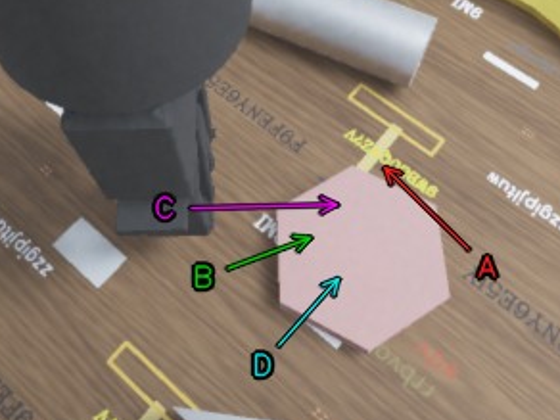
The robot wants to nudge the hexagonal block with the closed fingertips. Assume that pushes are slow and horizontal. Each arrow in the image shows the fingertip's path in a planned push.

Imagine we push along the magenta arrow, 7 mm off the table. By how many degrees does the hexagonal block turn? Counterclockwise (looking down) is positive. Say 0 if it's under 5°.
-26

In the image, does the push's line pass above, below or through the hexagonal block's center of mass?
Above it

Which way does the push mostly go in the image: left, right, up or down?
right

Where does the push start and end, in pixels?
From (190, 208) to (336, 204)
